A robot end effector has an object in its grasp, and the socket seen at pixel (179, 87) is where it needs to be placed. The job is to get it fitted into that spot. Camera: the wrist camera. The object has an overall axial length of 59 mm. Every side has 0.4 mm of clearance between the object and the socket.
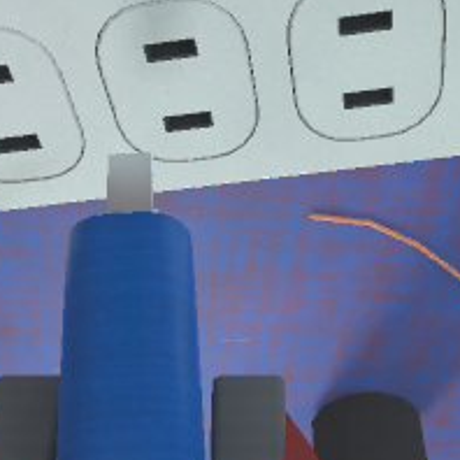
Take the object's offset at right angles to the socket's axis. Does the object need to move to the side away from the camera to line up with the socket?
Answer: No
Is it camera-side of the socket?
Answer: No.
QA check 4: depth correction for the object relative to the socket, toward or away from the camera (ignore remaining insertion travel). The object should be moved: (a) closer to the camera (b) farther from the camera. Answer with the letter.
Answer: a
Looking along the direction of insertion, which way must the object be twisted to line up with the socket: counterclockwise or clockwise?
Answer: counterclockwise
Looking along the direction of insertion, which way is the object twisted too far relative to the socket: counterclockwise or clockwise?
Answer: clockwise
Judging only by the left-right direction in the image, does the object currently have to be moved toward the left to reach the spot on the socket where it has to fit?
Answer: No
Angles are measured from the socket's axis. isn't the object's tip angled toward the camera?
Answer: yes
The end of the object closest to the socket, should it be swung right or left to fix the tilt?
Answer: It should be swung right.
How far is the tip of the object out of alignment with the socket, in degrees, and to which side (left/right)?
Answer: 5 degrees, left
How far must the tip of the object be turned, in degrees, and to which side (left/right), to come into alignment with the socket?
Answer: 5 degrees, right
